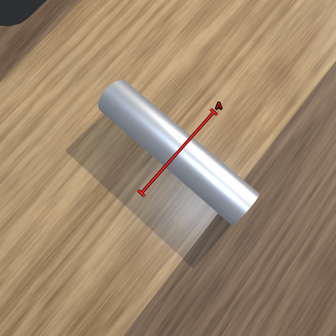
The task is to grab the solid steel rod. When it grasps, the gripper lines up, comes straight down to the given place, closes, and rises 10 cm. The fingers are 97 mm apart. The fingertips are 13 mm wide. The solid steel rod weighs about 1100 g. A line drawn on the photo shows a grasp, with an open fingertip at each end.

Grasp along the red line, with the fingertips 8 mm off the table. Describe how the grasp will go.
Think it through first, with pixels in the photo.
Open fingertips: (141, 193) and (213, 111)
Way in: clear.
The fingers overlap it by 26 mm from their tips.
Width at the pads: 34 mm
Once gripped, the pads press on it head-on.
Weight: about 1100 g
Center of mass: (177, 150), 1 mm horizontally from the middle of where it's gripped
The pads can hold that.
Answer: It's held firmly, and lifts cleanly.
